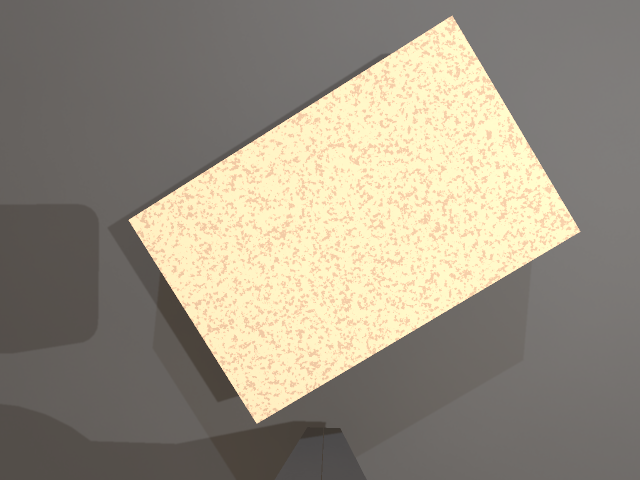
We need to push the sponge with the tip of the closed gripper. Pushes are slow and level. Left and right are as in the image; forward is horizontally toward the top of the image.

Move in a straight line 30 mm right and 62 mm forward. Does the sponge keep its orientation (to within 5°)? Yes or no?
No

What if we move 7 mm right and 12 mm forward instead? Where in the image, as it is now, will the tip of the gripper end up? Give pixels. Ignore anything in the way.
(348, 407)
